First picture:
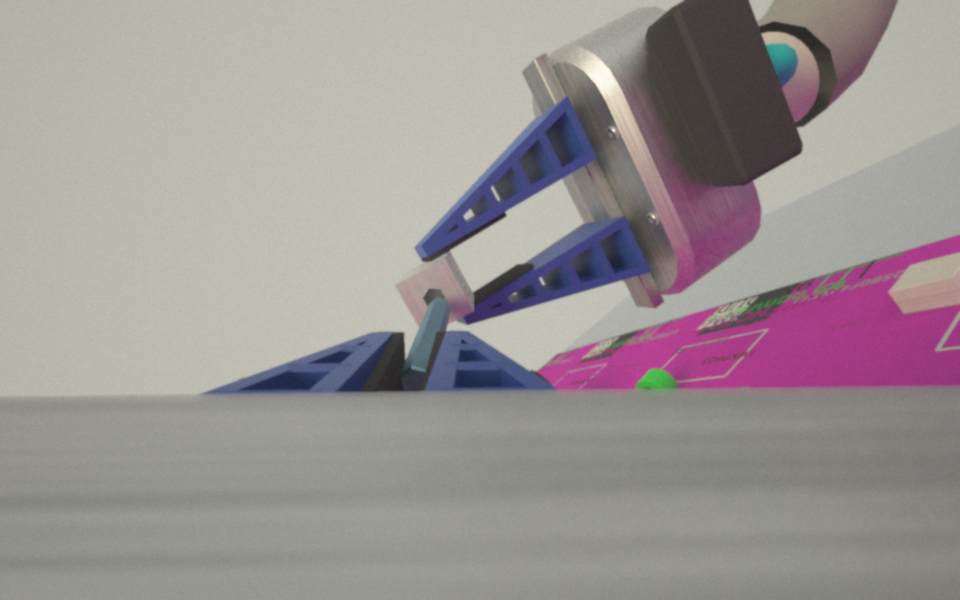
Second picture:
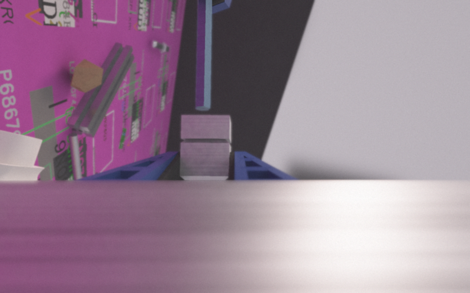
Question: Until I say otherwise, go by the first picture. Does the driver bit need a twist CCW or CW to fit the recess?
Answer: It needs a 13° twist CCW.

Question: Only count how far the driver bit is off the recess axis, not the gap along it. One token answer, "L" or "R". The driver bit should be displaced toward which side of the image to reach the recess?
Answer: L

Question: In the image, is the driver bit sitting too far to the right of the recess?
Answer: Yes

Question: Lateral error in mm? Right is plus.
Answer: 2.0 mm

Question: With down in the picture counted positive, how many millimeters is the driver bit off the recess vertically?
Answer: 1.7 mm
